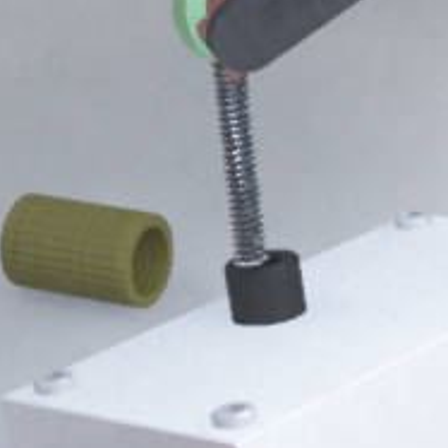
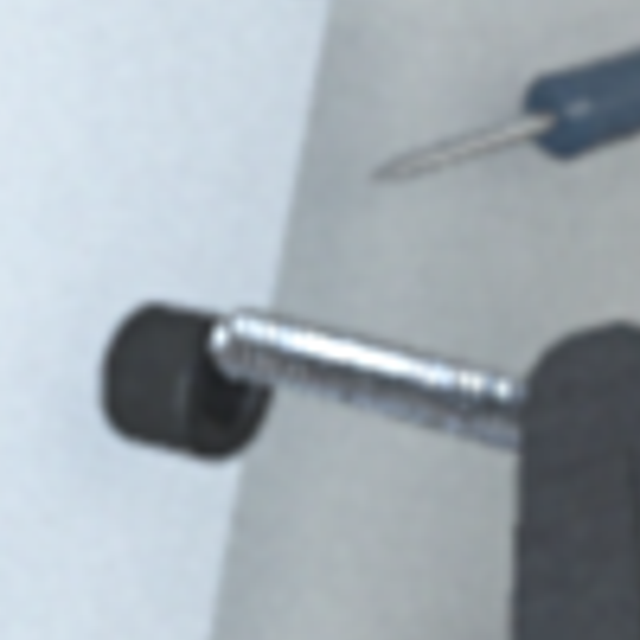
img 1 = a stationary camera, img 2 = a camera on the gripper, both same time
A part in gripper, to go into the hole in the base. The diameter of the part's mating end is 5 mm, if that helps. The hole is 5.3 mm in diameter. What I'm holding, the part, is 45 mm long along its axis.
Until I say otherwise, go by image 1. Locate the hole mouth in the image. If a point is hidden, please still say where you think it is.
(260, 259)
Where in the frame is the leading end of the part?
(250, 261)
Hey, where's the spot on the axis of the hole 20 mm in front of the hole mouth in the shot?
(239, 123)
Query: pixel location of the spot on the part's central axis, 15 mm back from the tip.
(239, 157)
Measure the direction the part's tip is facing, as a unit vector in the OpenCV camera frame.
[0.09, 0.96, 0.27]
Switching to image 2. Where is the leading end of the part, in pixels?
(236, 338)
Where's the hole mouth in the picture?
(231, 391)
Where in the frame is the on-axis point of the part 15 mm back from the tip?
(406, 384)
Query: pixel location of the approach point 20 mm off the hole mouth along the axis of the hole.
(464, 445)
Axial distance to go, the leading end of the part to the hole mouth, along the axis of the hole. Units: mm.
1.1 mm
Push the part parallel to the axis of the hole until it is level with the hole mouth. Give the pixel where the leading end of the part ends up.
(224, 336)
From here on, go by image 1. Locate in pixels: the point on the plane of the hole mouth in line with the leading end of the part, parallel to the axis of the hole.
(252, 269)
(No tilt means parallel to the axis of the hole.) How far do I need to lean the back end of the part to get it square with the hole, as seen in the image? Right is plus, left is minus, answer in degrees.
-3°
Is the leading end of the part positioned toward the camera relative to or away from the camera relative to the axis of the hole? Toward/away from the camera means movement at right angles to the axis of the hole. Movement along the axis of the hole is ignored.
Toward
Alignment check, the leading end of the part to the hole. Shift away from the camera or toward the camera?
Away
